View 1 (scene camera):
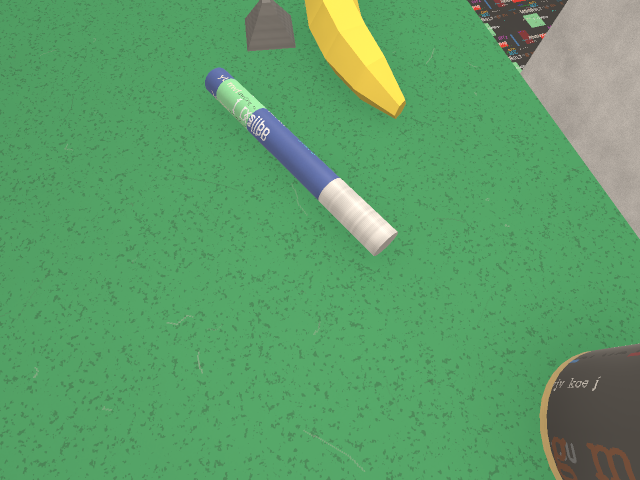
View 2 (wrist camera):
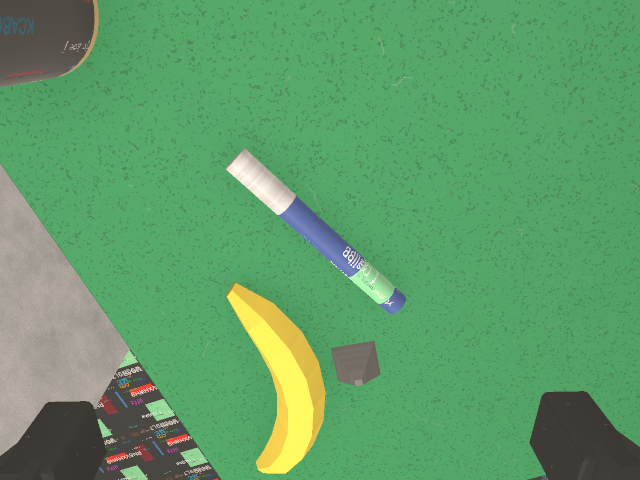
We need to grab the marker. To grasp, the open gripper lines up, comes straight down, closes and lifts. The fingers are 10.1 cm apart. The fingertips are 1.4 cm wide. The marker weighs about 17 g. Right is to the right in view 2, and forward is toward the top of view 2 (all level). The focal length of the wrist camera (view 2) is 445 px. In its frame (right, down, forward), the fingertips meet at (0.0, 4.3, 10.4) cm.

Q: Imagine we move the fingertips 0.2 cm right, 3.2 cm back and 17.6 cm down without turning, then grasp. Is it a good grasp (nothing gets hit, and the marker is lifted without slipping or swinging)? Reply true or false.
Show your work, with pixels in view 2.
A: Open fingertips: (236, 238) and (399, 235)
Their height above the table: 0.6 cm
Way in: clear.
The fingers overlap it by 1.0 cm from their tips.
Width at the pads: 3.4 cm
Once gripped, the pads press on it head-on.
Weight: about 17 g
Center of mass: (321, 236), 0.2 cm horizontally from the middle of where it's gripped
The pads can hold that.
Answer: true
